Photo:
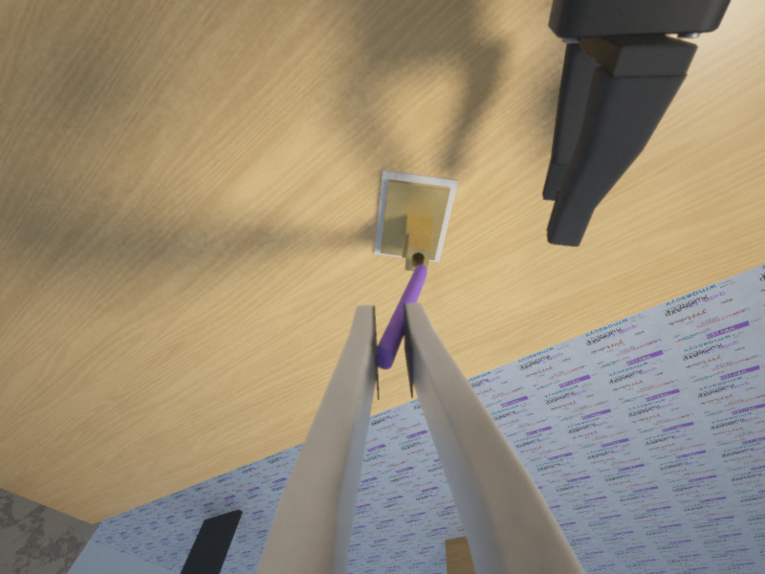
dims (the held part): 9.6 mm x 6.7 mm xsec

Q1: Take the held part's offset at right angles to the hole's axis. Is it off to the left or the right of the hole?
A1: right
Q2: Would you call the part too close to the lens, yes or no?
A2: No
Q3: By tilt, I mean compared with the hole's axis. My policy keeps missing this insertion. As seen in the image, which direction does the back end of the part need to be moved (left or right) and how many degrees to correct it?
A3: Right, 10 degrees
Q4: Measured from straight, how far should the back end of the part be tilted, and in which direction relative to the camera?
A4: 11°, away from the camera
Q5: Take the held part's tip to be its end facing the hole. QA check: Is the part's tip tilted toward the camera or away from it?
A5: The tip is tilted 11° away from the camera.
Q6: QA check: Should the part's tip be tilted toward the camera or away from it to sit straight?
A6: The tip should be tilted 11° toward the camera.
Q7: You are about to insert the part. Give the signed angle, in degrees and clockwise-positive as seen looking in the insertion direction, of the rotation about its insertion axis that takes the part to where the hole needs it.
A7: +10°
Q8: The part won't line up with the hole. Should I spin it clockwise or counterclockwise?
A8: Spin it 10° clockwise.
